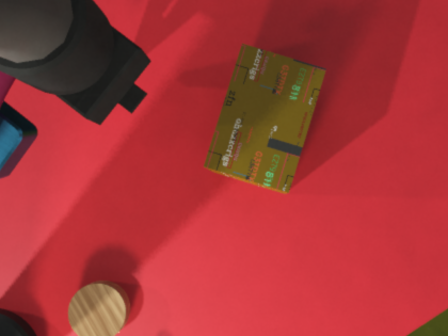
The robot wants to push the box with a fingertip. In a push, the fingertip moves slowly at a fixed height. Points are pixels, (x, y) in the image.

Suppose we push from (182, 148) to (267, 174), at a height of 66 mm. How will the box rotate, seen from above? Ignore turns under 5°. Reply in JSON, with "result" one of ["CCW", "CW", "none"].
{"result": "CCW"}
